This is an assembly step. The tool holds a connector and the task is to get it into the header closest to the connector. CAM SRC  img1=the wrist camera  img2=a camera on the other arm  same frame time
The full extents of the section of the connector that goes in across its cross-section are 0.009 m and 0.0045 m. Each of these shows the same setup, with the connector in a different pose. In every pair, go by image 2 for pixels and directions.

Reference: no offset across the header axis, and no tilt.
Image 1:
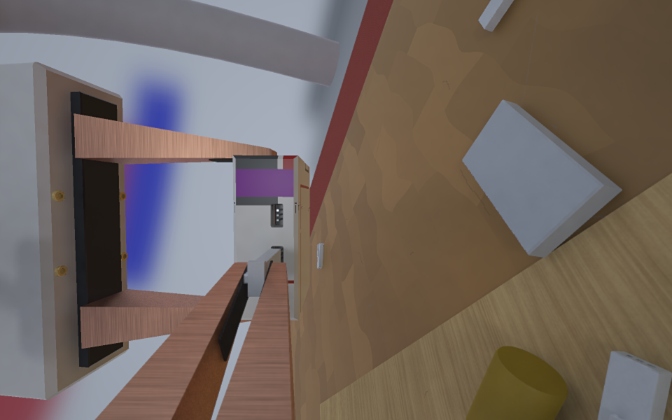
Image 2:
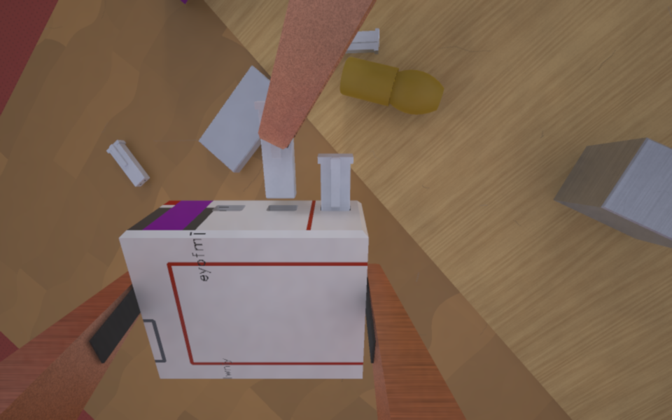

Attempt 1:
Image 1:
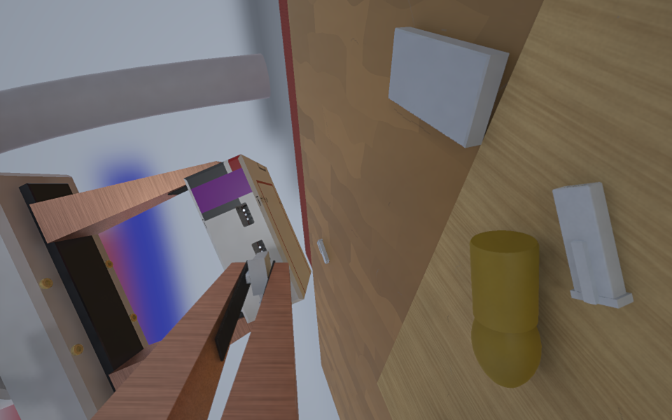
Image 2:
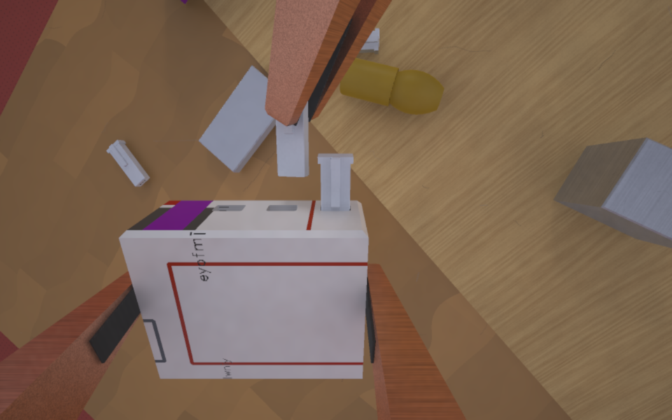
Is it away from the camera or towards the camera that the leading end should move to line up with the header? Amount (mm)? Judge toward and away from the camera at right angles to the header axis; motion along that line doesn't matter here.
1.6 mm towards
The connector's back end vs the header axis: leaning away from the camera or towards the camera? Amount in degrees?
9° away
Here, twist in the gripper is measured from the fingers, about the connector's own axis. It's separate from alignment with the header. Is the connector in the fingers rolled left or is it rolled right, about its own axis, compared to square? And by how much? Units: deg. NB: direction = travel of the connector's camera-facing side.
10° right
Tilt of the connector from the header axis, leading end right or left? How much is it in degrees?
2° left
